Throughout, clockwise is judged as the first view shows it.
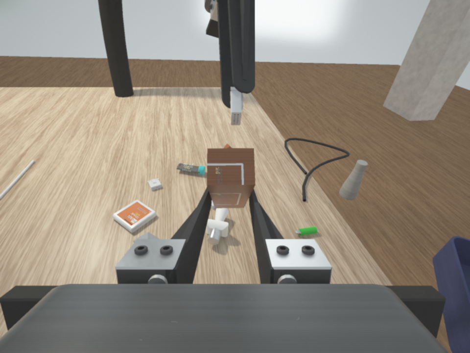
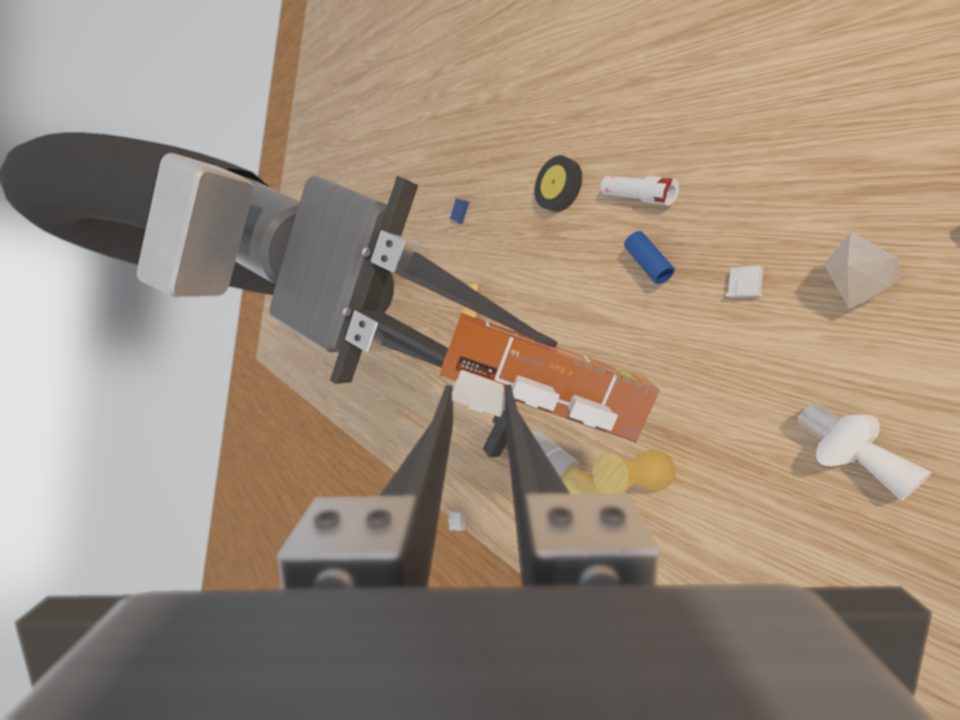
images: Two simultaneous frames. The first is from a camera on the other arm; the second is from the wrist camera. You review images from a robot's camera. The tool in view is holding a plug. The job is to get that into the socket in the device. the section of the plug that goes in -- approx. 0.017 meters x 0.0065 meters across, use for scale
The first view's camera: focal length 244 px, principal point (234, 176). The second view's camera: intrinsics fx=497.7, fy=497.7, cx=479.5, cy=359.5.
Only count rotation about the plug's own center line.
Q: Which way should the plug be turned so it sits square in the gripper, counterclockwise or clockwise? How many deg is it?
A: Clockwise, 21°
